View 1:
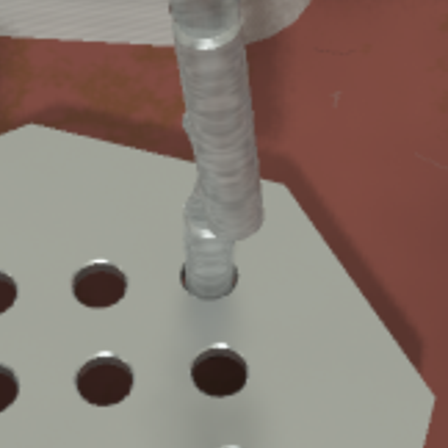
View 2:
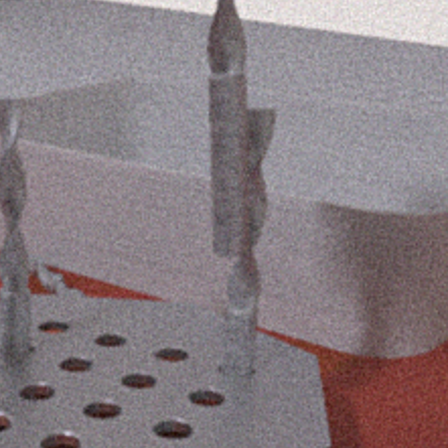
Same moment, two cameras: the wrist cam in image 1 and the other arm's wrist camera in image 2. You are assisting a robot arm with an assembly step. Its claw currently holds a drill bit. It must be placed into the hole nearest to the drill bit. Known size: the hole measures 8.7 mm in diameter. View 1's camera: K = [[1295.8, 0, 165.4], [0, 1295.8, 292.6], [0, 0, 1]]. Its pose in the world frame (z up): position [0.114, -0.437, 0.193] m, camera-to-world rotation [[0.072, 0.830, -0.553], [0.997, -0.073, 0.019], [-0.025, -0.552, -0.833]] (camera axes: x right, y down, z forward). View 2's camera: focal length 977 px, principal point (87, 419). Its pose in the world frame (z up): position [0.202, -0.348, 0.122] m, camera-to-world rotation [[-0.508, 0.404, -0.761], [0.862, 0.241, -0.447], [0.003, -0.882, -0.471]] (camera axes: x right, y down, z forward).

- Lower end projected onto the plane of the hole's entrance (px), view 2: (220, 393)
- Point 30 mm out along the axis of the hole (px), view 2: (215, 273)
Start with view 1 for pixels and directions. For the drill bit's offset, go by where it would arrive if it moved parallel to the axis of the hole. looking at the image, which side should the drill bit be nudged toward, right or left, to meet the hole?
left
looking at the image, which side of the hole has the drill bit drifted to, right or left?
right
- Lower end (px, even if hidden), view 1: (235, 220)
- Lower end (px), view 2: (231, 253)
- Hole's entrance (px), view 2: (206, 397)
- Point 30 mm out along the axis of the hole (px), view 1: (221, 257)
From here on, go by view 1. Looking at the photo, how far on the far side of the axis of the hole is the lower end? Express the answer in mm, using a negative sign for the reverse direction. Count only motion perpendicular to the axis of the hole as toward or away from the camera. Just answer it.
3
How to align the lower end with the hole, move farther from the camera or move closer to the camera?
Closer
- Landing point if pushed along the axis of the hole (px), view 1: (231, 352)
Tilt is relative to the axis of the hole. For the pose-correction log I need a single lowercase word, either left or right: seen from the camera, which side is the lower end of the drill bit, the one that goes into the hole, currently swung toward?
right
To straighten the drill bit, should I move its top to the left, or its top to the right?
Top to the right
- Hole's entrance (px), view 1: (219, 370)
